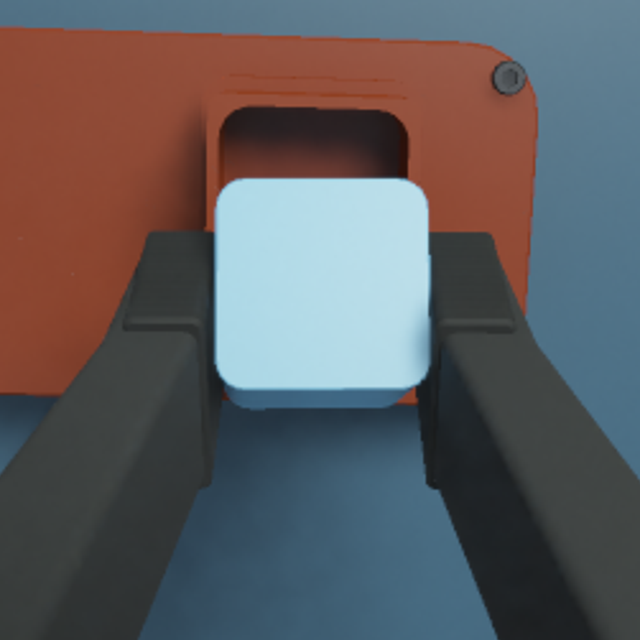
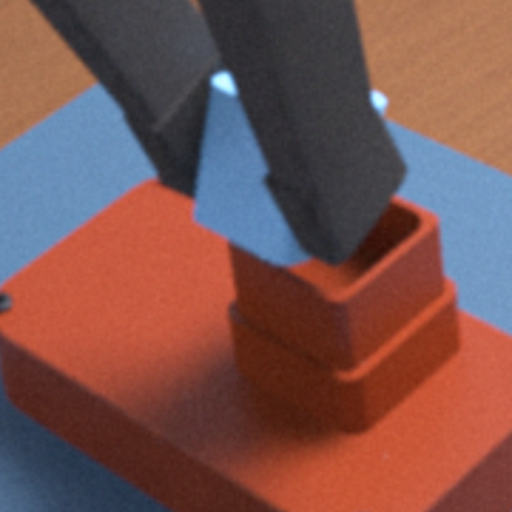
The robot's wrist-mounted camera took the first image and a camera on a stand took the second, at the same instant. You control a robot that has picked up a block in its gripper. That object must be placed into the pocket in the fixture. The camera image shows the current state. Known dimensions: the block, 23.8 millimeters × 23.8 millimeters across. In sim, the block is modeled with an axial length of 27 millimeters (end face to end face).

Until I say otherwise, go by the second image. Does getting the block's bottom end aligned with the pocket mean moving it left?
No

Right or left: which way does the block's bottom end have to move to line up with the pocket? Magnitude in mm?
Right, 10 mm

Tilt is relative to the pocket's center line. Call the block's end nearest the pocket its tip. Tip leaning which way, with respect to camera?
Toward the camera.

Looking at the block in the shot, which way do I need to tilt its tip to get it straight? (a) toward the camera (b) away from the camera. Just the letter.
b

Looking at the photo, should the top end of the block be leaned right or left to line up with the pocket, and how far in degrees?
Left, 15°

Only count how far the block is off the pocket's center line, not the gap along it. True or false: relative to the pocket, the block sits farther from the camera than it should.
False

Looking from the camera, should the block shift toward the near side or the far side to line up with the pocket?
Far side

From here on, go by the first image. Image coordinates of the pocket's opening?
(312,203)

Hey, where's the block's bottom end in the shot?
(314,318)

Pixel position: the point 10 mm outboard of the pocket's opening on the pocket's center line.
(313,212)

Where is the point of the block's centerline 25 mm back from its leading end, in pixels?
(322,285)

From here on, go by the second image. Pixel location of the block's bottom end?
(277,227)

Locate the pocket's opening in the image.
(332,230)

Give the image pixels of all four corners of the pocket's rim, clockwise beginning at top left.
(233,240), (326,168), (432,219), (339,296)

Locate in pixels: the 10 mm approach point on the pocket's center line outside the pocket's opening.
(327,187)

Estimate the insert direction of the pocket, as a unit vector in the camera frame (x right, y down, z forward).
[0.13, 0.86, 0.50]

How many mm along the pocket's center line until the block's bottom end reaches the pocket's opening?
11 mm

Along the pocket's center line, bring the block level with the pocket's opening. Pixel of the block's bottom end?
(284,272)

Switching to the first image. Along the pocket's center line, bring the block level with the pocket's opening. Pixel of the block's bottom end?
(313,302)
